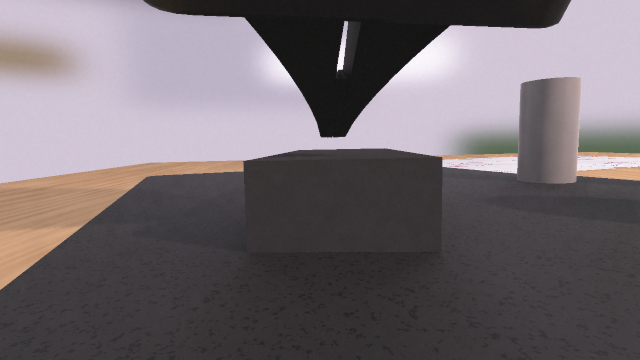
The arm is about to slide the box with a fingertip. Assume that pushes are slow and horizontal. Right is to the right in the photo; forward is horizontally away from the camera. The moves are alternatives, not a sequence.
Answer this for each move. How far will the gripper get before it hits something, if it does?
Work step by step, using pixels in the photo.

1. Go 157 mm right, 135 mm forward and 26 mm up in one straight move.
Path of the gripper's tip: [331, 132] to [532, 97]
Height above the table: 33 mm to 60 mm
After 163 mm, a finger hits the cylinder at [533, 80].
Answer: About 163 mm

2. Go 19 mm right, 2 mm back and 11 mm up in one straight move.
Path of the gripper's tip: [331, 132] to [381, 100]
Height above the table: 33 mm to 45 mm
Nothing is in the way.
Answer: All the way

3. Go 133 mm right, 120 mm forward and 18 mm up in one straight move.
Path of the gripper's tip: [331, 132] to [512, 107]
Height above the table: 33 mm to 51 mm
After 162 mm, a finger hits the cylinder at [533, 80].
Answer: About 162 mm

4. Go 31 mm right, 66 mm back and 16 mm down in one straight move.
Path of the gripper's tip: [331, 132] to [497, 201]
Height above the table: 33 mm to 17 mm
After 28 mm, a finger hits the box at [376, 156].
Answer: About 28 mm
